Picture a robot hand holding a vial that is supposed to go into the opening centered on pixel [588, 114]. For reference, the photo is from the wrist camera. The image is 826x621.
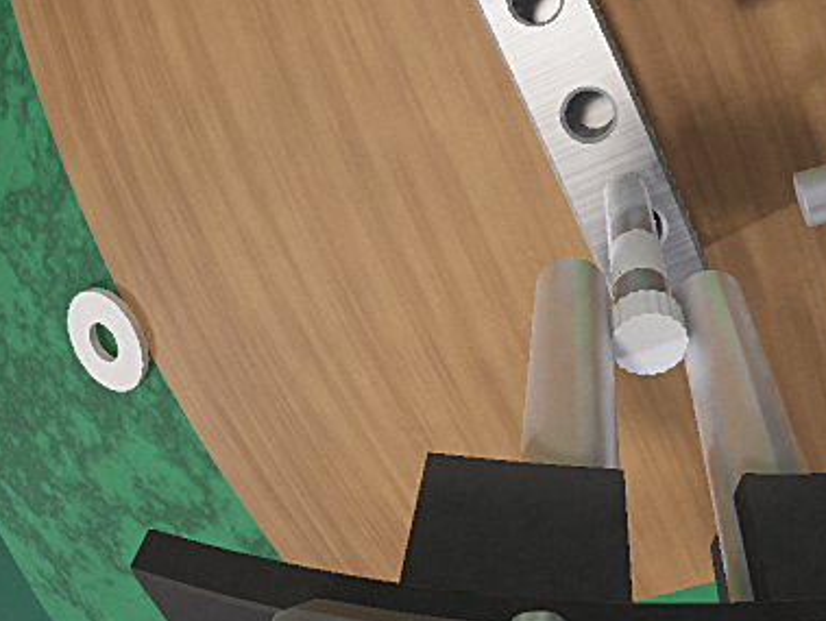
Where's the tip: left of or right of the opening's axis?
right
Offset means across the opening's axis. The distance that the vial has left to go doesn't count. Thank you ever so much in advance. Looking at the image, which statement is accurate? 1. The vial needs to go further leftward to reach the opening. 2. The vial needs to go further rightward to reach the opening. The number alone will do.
1
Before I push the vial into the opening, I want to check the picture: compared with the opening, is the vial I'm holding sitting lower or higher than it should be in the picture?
lower
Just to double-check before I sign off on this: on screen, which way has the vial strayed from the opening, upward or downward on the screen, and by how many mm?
Downward, 18 mm
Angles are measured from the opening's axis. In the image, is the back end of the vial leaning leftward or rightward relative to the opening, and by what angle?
Rightward, 5°
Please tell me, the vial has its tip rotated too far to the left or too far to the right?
Too far to the left.
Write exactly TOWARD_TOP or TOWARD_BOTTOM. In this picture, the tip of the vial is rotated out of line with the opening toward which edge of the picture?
TOWARD_TOP
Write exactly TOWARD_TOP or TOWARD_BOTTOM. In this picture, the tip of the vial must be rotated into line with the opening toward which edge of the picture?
TOWARD_BOTTOM
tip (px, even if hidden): (625, 191)
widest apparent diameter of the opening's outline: 49 px
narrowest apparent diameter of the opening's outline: 48 px
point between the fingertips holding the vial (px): (640, 293)
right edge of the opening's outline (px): (613, 115)
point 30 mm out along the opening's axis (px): (580, 127)
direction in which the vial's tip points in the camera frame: [0.01, -0.50, 0.87]
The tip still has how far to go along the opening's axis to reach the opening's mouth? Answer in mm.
Can't tell exactly from nearly end-on: about 5 to 23 mm. A look from the side would help.
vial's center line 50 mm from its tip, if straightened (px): (623, 249)
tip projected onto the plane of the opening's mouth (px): (625, 184)
